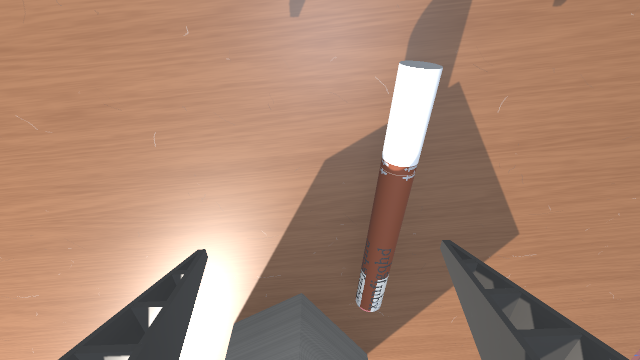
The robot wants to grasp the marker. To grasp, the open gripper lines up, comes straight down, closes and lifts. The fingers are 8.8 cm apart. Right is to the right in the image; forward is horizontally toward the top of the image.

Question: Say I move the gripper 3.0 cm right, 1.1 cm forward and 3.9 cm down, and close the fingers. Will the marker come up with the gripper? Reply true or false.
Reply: true
